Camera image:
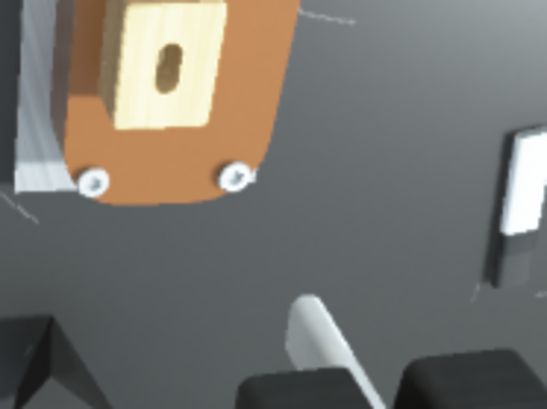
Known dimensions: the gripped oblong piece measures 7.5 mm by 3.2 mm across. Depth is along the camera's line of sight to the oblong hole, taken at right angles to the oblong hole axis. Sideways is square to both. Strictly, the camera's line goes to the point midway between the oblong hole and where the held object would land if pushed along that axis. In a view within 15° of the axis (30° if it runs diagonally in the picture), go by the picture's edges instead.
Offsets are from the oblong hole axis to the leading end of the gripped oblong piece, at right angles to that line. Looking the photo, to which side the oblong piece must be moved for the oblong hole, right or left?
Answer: Right

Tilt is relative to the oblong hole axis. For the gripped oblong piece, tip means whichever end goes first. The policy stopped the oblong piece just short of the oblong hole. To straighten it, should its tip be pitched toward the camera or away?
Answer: Its tip should be pitched toward the camera.

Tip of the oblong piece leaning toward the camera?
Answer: No

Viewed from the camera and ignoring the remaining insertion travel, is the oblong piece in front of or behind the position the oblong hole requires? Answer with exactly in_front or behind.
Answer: behind

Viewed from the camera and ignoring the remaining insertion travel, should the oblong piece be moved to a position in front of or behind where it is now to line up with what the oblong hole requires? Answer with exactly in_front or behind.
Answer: in_front
